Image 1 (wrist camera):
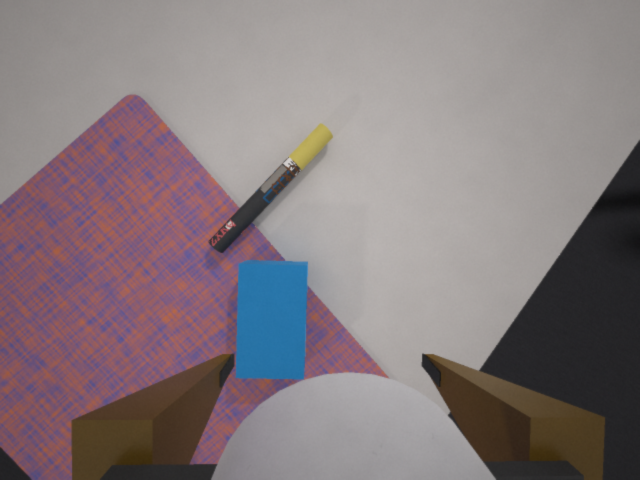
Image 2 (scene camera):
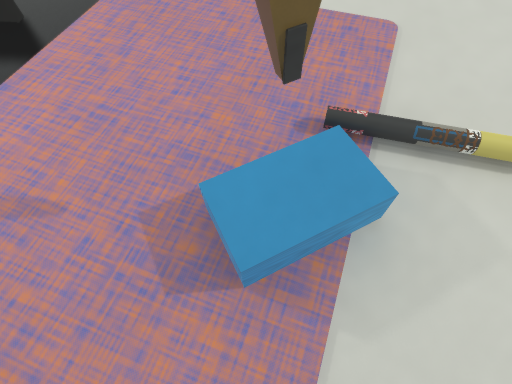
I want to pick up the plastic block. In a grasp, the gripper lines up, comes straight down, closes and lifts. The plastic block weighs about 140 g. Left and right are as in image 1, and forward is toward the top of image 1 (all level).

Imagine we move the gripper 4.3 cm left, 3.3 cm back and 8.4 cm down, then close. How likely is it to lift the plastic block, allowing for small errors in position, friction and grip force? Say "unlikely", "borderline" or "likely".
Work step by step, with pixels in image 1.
Open fingertips: [213, 352] and [336, 352]
Their height above the table: 0.7 cm
Way in: clear.
The fingers overlap it by 2.3 cm from their tips.
Width at the pads: 5.4 cm
Once gripped, the pads press on it head-on.
Weight: about 140 g
Center of mass: [274, 316], 3.5 cm horizontally from the middle of where it's gripped
The pads can hold that.
Answer: likely

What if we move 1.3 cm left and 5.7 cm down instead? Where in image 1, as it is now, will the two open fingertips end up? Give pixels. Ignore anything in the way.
[239, 325] and [377, 326]
